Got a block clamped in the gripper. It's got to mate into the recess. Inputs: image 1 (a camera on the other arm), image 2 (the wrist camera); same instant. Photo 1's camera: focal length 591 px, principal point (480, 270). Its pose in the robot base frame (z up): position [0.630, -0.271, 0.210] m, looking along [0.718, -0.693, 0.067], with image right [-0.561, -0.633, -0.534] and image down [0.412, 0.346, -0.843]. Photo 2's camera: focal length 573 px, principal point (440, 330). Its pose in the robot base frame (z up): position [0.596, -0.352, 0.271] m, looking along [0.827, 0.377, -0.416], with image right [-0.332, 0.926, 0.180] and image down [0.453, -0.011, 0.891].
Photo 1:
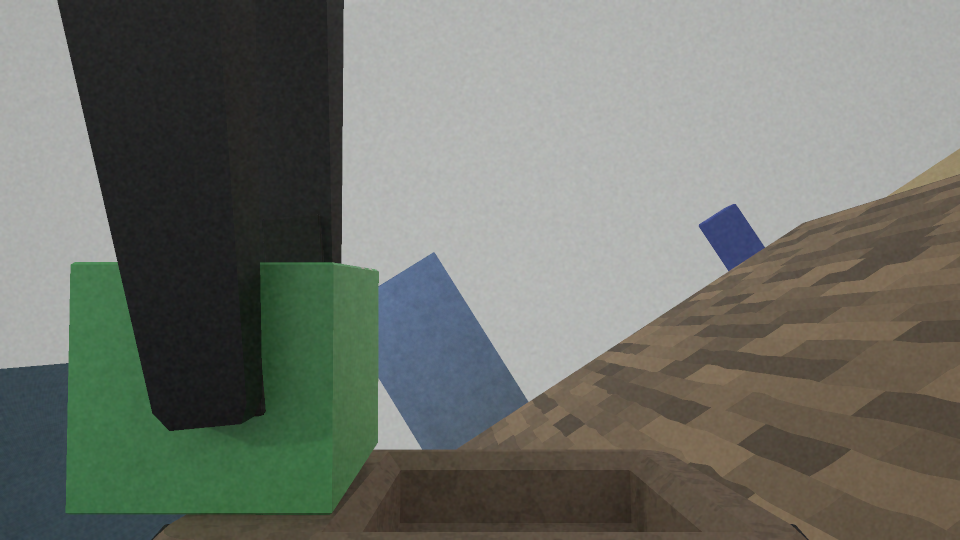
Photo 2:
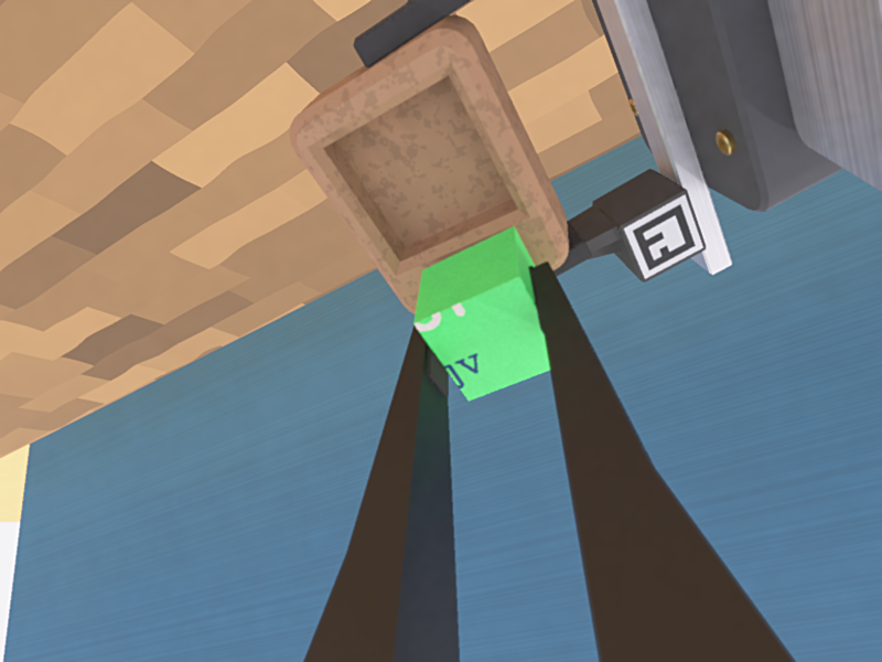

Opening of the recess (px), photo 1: (523, 481)
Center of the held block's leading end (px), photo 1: (250, 473)
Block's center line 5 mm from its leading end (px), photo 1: (250, 425)
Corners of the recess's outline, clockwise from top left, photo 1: (401, 454), (629, 454), (722, 524), (352, 524)
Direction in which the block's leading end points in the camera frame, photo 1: [0.00, 1.00, -0.03]
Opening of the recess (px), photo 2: (420, 182)
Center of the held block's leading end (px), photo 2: (490, 287)
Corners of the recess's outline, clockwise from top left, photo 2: (320, 151), (447, 78), (518, 213), (398, 266)
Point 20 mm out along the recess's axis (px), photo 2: (401, 228)
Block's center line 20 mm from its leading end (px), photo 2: (491, 339)
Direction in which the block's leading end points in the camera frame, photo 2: [0.06, -0.58, 0.81]
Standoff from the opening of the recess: 1 mm
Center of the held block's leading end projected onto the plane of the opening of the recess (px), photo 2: (490, 284)
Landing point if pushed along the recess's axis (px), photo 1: (249, 485)

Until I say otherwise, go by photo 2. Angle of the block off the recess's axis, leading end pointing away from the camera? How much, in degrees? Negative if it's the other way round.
+4

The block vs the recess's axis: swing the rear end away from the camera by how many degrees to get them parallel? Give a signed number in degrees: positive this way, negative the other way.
+4

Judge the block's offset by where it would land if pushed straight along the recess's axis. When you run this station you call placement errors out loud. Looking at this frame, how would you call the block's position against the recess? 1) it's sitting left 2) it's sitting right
2

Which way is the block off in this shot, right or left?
It's off to the right.

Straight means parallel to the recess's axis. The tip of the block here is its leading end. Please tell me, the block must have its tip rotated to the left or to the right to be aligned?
To the right.

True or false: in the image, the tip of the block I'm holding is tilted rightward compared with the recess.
False

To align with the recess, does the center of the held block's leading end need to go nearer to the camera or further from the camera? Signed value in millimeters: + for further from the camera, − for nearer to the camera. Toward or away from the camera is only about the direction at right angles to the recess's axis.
-21

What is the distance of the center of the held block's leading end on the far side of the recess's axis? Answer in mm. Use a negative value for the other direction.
+21

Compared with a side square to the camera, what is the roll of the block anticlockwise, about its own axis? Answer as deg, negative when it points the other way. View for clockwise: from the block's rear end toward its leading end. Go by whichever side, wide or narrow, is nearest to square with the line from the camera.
+26

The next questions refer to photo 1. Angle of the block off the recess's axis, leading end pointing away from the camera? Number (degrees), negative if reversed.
+5

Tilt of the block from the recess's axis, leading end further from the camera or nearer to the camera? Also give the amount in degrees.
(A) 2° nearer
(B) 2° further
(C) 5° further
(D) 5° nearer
C

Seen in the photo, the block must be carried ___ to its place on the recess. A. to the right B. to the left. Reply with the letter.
A
